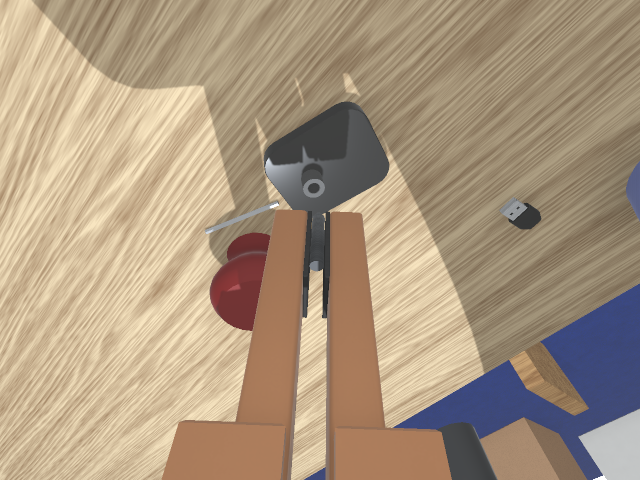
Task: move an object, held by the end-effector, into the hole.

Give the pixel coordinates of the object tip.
(318, 214)

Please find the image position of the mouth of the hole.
(314, 188)

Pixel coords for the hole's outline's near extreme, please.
(312, 183)

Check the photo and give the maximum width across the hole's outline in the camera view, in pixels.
12 px

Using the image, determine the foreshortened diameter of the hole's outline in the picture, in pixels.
10 px

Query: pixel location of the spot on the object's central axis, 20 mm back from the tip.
(317, 241)

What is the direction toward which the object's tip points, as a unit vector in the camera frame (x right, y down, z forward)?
[0.02, -0.65, 0.76]

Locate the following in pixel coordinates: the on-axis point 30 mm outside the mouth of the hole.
(323, 223)

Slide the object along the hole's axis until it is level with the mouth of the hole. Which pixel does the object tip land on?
(311, 187)

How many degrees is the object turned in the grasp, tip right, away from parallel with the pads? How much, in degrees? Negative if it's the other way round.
0

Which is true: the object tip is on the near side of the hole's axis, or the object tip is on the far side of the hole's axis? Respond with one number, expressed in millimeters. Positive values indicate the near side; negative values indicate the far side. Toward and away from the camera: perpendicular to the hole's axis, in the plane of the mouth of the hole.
0.8

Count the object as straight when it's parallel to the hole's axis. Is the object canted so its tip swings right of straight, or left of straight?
Right

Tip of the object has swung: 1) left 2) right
2
